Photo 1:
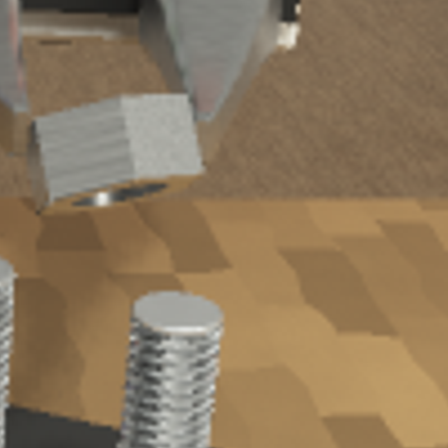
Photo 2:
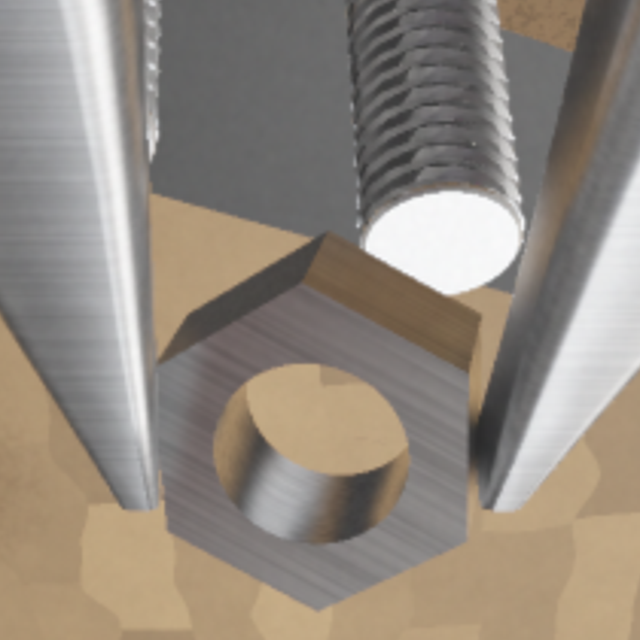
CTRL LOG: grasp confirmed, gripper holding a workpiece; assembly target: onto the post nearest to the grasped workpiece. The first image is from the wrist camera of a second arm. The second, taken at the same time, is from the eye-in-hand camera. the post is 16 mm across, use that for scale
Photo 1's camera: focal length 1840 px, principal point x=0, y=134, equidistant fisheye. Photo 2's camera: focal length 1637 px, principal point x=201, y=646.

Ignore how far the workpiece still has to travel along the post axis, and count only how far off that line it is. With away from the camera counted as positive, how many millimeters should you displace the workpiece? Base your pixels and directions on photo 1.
-1.2 mm

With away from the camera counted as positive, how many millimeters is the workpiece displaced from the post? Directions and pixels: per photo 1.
1.2 mm

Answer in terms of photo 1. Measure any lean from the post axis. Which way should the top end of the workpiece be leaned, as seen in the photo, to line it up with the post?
Right

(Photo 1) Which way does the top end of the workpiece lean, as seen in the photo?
Left

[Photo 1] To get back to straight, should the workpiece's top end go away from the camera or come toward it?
Toward

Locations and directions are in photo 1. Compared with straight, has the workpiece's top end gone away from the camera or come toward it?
Away

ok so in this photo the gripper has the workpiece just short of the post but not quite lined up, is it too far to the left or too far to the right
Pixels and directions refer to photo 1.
too far to the left

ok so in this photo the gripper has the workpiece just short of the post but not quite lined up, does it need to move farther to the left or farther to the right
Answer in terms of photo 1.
farther to the right
